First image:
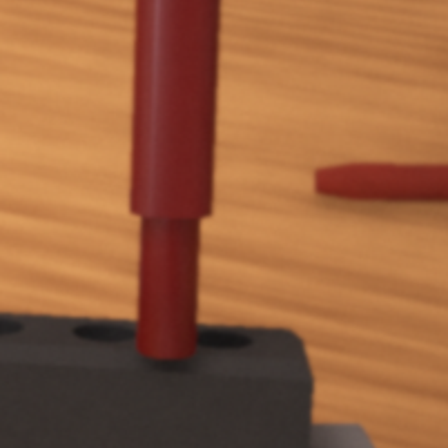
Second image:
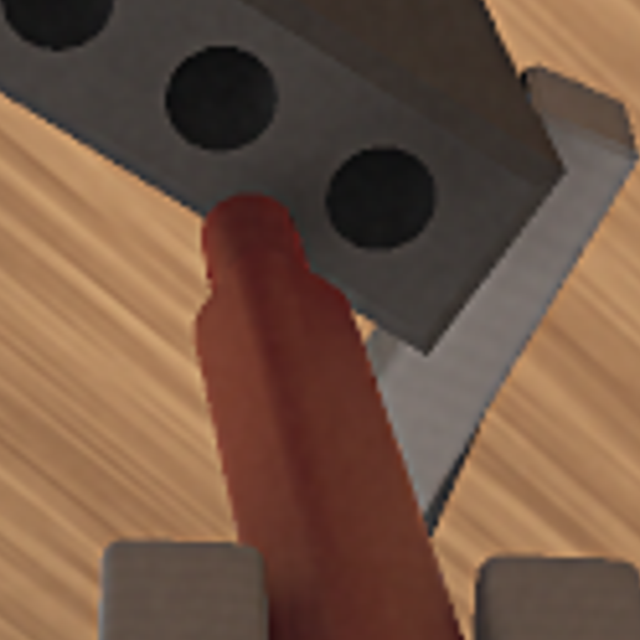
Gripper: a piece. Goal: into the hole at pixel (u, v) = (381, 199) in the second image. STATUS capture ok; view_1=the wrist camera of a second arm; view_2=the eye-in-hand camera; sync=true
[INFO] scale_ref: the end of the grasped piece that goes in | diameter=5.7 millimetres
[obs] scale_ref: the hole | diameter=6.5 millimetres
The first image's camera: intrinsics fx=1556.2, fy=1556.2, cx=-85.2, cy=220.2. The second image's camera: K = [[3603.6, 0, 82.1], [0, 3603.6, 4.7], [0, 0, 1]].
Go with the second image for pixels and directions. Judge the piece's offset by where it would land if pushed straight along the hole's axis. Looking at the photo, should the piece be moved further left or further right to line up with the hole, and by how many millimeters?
Further right, 8 mm

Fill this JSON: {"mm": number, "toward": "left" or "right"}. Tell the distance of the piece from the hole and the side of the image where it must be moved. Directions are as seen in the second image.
{"mm": 8, "toward": "right"}

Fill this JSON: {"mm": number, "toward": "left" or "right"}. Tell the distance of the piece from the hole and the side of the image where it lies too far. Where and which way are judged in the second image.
{"mm": 8, "toward": "left"}

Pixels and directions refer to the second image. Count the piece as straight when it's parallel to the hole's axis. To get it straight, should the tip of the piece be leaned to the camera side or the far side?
Lean it 2° to the camera side.

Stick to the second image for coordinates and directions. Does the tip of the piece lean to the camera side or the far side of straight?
It leans to the far side, by 2°.

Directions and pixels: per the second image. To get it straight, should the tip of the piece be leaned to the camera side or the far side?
Lean it 2° to the camera side.
